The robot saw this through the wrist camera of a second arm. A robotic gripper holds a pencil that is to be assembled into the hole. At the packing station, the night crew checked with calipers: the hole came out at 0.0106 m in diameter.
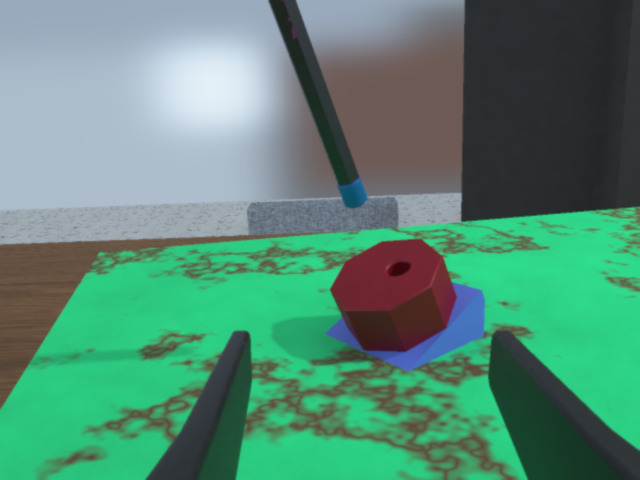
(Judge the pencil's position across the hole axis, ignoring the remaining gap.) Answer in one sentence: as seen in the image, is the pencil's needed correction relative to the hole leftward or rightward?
Its needed correction is rightward.
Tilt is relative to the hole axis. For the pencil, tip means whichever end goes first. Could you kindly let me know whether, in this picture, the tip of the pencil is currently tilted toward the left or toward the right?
The tip is tilted toward the left.
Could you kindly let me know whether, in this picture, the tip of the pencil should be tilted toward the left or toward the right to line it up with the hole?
The tip should be tilted toward the right.
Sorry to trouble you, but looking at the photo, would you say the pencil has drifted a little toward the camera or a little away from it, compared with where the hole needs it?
toward
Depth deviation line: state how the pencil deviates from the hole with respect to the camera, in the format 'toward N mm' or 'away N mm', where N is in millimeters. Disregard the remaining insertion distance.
toward 2.4 mm
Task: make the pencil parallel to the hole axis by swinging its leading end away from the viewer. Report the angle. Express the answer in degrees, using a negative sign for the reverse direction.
1.5
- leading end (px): (356,203)
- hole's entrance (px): (398,267)
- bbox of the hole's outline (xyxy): [386, 260, 409, 275]
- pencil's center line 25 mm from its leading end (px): (336,148)
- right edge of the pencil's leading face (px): (365,199)
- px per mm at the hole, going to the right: 2.3
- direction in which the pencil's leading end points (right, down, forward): [0.34, 0.82, 0.47]
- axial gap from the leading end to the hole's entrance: 38.5 mm
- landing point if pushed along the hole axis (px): (386,275)
